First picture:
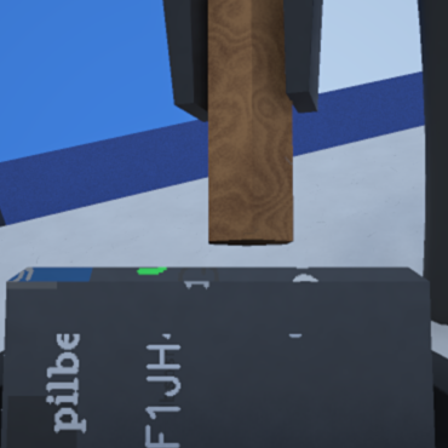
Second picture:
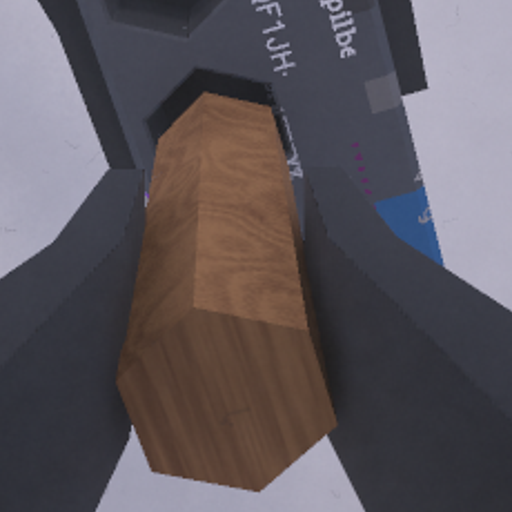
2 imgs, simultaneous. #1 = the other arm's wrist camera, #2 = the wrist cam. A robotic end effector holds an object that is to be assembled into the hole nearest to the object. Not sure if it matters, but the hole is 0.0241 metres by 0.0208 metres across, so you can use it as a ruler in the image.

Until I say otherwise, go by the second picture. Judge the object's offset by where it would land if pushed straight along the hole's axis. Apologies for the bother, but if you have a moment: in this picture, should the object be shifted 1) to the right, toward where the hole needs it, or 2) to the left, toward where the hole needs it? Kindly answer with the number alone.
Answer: 2
